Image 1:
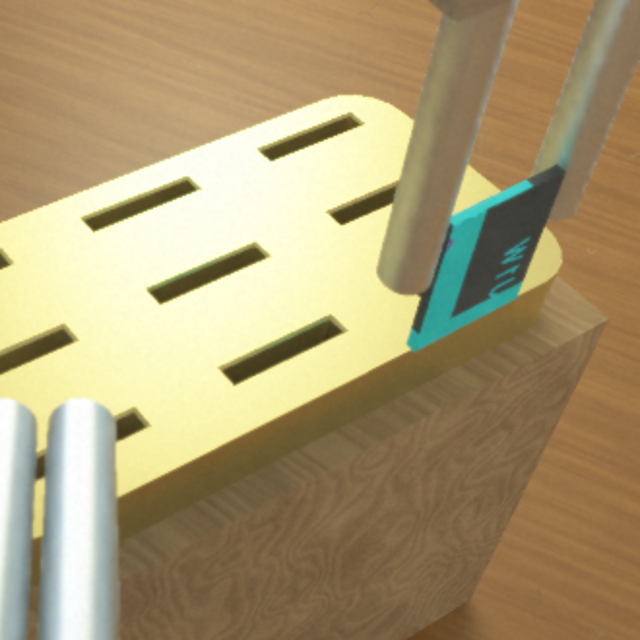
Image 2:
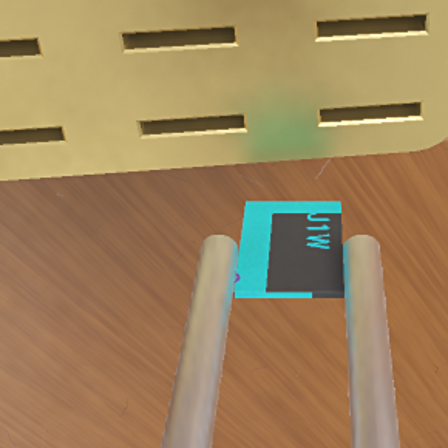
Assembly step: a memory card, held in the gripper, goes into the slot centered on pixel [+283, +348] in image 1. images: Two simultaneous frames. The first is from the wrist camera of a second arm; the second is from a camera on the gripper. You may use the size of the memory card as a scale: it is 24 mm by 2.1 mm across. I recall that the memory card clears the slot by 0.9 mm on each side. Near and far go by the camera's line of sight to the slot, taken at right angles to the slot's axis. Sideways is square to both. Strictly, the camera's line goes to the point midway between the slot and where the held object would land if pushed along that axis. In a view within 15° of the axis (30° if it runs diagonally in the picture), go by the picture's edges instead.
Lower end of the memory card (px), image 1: (461,321)
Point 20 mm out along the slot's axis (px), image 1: (302,271)
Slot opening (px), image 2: (192,126)
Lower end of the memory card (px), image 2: (293,204)
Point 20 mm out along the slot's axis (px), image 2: (186,170)
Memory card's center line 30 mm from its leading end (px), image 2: (289,288)
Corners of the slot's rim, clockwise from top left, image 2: (139,122), (243,115), (244,129), (142,136)
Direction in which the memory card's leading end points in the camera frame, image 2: [0.00, -0.60, 0.80]
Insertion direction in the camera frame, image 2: [-0.08, -0.57, 0.82]
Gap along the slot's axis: 11 mm
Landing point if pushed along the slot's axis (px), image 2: (291,179)
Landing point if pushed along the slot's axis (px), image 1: (445,364)

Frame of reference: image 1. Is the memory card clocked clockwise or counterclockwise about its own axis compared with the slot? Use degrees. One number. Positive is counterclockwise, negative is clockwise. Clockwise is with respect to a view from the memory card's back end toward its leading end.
-2

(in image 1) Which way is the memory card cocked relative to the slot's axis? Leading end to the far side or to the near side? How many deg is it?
Far side, 5°

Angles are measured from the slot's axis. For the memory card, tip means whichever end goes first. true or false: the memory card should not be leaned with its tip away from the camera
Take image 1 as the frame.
true

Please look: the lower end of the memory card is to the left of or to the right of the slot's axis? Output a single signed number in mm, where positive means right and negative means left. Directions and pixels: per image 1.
29

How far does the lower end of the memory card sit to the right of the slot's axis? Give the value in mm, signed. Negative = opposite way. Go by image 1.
29

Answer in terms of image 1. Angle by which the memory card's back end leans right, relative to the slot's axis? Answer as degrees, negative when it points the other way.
-1

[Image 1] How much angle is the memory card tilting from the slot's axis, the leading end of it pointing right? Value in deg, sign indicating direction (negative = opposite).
1
